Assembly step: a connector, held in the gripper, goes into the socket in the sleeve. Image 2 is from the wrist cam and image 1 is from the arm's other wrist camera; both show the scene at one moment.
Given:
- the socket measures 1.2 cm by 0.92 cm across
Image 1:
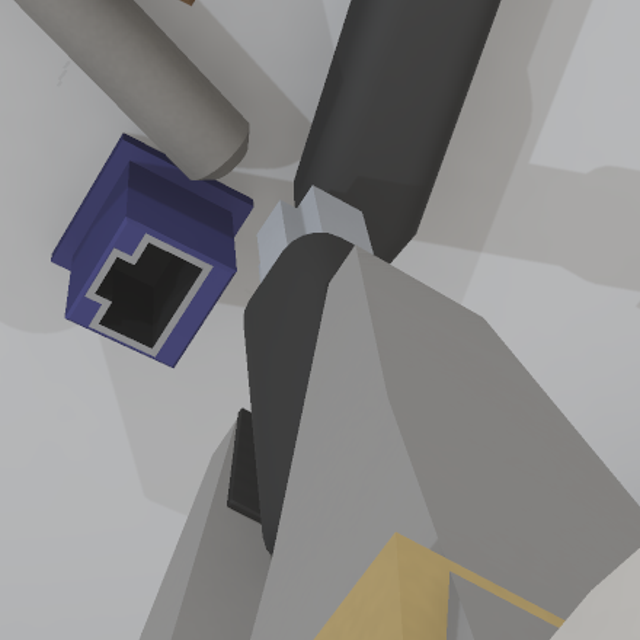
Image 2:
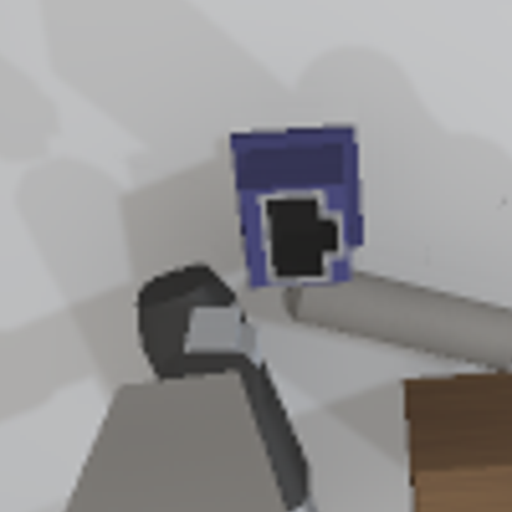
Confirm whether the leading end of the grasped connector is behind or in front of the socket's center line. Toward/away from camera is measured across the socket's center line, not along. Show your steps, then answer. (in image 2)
Image 2: tip at (221, 341), socket at (295, 238)
Image 1: tip at (309, 237), socket at (150, 296)
Let g be the gap along the axis, d the offset away from image 2's camera, and s the offset to the right in image 2
s ≈ -8.5 mm
In image 2 it looks 15.4 mm out along the axis: 0.42 g + 0.91 d + 0.06 s = 15.4
In image 1 it looks -7.0 mm out along the axis: 0.48 g - 0.68 d - 0.56 s = -7.0
Solving: g = 0.2 mm, d = 17.4 mm
=> Behind
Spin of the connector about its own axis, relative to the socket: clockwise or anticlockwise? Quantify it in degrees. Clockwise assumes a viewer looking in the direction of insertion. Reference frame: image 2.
1° clockwise
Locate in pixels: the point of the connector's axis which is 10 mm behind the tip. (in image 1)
(317, 279)
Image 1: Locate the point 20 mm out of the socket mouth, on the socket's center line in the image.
(148, 390)
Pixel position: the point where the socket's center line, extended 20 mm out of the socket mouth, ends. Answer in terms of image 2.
(290, 307)
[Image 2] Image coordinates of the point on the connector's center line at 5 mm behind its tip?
(218, 359)
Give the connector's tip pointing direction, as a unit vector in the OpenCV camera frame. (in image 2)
[0.06, -0.58, 0.81]
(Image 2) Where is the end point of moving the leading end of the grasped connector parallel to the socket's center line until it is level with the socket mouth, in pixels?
(221, 341)
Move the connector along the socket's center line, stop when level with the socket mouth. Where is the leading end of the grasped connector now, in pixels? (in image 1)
(309, 237)
